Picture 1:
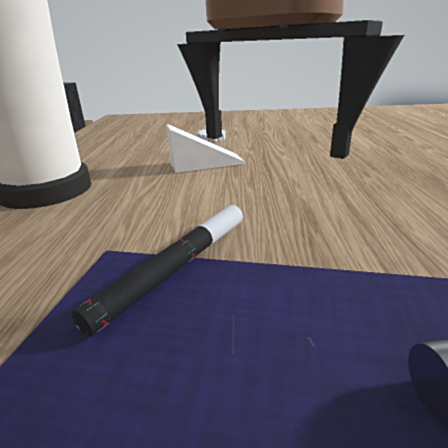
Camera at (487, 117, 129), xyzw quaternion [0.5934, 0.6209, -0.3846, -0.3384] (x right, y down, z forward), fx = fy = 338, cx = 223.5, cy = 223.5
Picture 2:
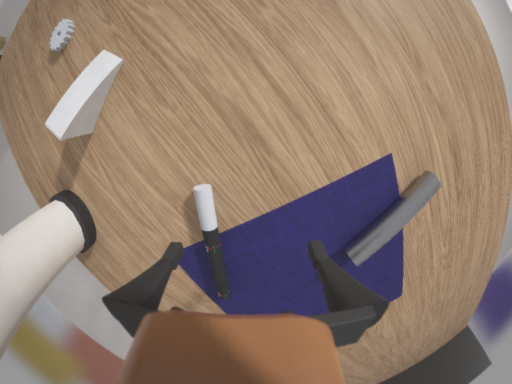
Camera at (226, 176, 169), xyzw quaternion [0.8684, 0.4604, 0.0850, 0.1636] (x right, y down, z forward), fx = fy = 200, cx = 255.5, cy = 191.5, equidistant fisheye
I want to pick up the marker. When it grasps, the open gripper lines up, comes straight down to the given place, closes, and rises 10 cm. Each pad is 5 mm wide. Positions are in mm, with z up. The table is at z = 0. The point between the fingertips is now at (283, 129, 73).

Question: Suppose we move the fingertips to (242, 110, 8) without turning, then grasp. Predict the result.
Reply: The fingers miss it, and close on air.

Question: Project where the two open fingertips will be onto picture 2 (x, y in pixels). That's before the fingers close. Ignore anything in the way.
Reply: (163, 180) and (247, 177)
